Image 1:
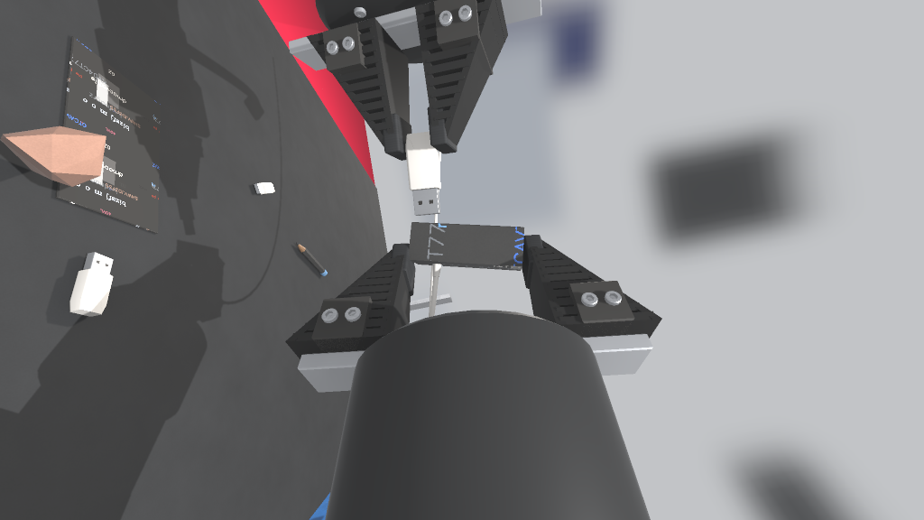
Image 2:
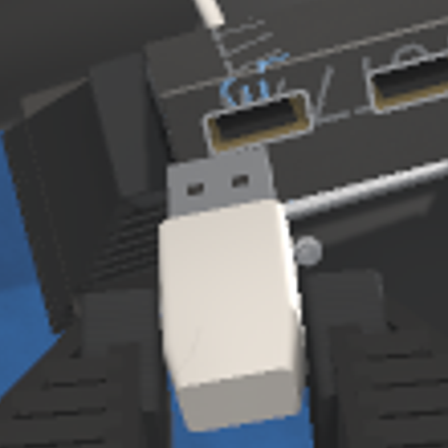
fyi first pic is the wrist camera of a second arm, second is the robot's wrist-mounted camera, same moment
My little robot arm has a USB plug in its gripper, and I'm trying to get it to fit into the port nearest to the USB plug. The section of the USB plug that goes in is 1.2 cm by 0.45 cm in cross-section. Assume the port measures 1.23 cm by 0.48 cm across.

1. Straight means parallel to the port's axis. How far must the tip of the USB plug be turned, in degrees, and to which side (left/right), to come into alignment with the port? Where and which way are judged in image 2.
9 degrees, left
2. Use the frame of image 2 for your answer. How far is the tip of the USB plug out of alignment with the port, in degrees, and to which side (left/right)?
9 degrees, right
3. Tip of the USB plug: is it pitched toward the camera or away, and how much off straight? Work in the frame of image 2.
Toward, 11°
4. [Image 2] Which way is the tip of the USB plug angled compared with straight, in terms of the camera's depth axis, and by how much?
Toward the camera, 11°
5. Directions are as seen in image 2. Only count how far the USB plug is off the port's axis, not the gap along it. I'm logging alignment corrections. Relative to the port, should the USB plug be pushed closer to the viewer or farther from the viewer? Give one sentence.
It should be pushed closer to the viewer.
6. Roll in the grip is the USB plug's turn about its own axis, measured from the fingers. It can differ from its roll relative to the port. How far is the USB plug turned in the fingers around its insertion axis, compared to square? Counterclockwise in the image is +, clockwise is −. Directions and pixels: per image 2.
8°
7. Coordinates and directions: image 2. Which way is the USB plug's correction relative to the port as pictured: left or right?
Right
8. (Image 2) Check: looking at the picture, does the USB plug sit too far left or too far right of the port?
Too far left
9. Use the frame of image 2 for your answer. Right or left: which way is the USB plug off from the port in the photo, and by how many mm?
Left, 6 mm
